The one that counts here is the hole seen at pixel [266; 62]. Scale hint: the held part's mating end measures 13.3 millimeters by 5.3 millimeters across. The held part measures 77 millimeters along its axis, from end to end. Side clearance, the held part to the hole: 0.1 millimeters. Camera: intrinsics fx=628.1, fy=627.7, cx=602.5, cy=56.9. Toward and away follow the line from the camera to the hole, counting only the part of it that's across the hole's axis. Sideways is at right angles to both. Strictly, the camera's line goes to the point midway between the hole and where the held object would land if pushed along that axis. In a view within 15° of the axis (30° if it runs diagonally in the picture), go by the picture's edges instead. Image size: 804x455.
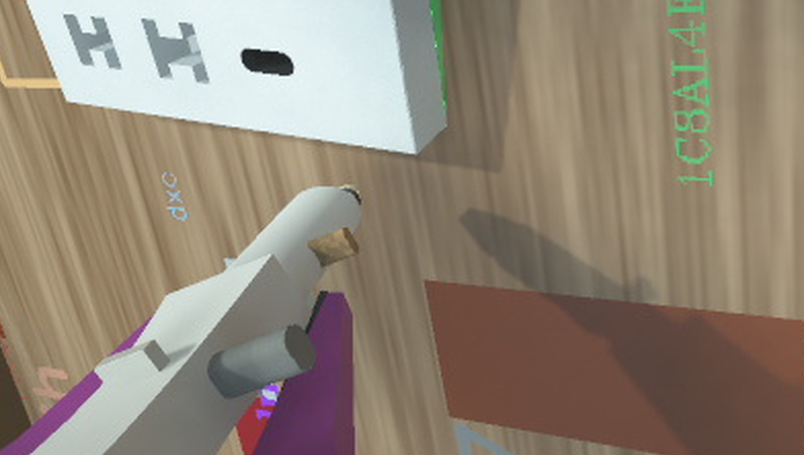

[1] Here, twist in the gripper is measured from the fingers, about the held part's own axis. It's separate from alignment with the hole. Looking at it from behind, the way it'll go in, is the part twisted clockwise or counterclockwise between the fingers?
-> counterclockwise
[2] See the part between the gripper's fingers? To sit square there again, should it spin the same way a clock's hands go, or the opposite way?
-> It should spin the same way as a clock's hands, by 23°.
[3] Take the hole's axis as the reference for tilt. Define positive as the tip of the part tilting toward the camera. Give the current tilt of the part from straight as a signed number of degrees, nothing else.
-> -17
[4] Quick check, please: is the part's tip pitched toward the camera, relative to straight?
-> No
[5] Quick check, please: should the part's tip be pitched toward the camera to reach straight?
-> Yes
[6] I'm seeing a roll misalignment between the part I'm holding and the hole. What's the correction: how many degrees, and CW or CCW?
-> 23° CW
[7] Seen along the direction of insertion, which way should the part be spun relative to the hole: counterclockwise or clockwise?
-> It should be spun clockwise.
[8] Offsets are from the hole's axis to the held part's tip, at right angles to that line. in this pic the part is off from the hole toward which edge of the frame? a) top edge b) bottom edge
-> b
